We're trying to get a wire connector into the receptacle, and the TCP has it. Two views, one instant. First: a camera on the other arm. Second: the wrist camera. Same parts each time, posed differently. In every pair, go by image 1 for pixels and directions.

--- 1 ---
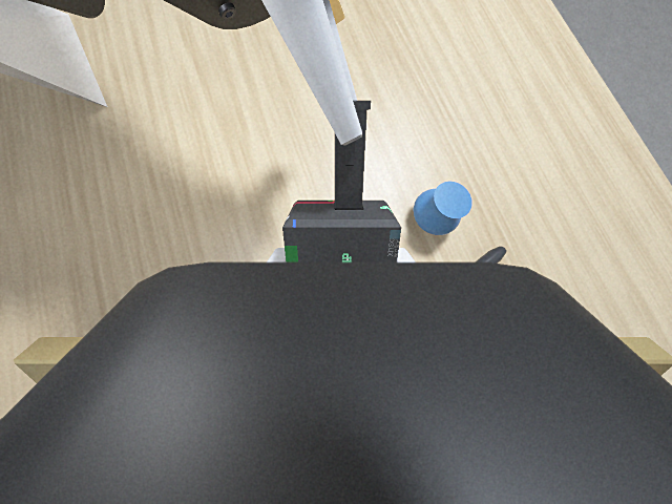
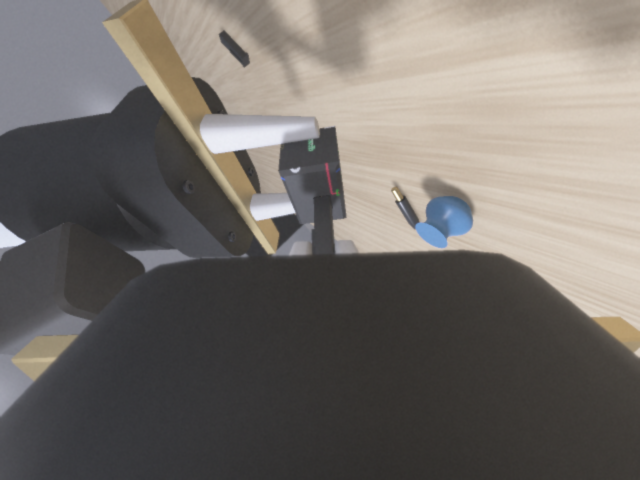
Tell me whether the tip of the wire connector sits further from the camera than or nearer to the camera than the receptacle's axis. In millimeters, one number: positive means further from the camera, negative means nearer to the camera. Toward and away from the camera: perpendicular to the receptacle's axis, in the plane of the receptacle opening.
0
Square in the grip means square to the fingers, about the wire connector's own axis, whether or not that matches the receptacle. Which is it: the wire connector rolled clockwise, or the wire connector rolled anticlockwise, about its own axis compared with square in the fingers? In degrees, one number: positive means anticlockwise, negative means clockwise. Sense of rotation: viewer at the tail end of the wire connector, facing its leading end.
9
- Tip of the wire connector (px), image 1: [348, 206]
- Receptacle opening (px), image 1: [348, 206]

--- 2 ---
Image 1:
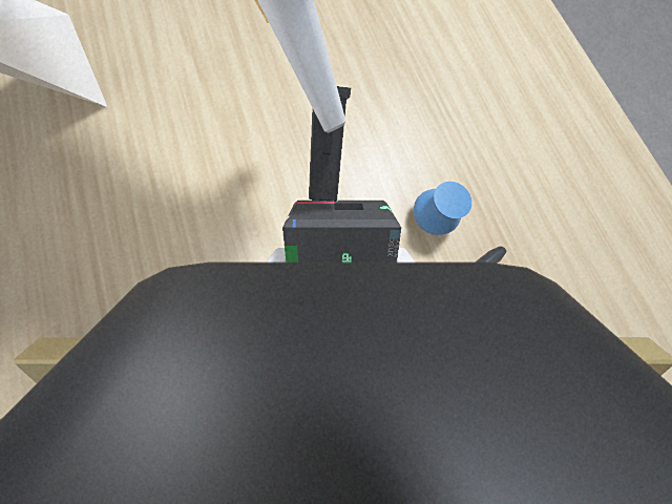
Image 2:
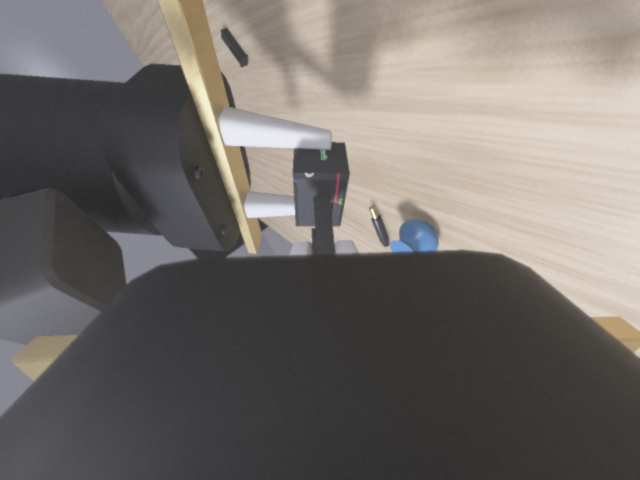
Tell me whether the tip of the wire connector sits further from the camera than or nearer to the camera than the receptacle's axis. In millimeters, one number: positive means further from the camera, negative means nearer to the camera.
-2
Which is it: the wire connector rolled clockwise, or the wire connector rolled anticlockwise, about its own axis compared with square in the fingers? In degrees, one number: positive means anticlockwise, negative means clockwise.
0
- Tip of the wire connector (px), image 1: [322, 197]
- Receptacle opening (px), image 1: [348, 206]
